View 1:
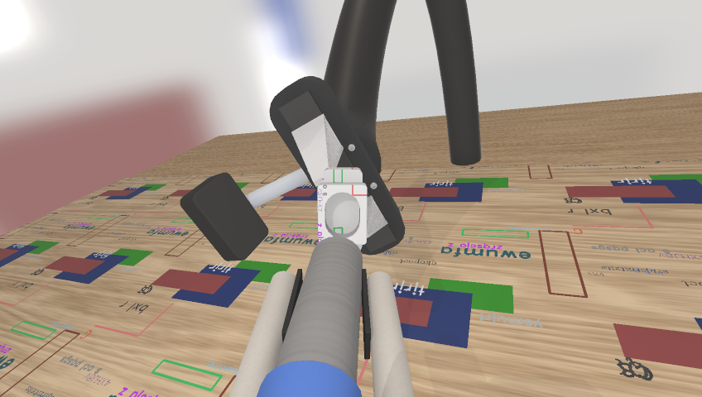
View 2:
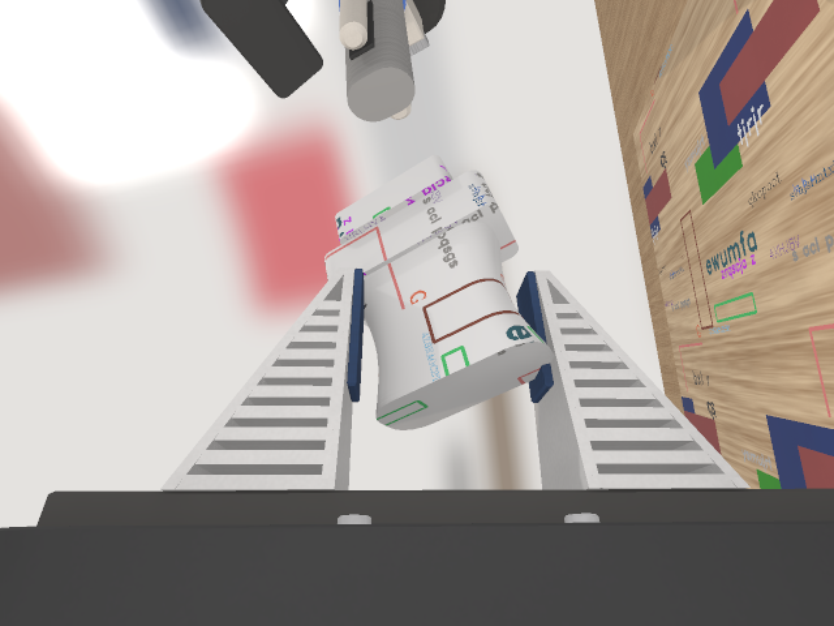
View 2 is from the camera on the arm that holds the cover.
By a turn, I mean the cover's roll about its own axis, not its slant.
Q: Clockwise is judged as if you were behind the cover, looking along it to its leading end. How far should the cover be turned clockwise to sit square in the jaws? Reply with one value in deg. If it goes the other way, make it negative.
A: +30
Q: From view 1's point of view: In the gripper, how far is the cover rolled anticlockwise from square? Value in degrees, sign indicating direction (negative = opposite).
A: -30
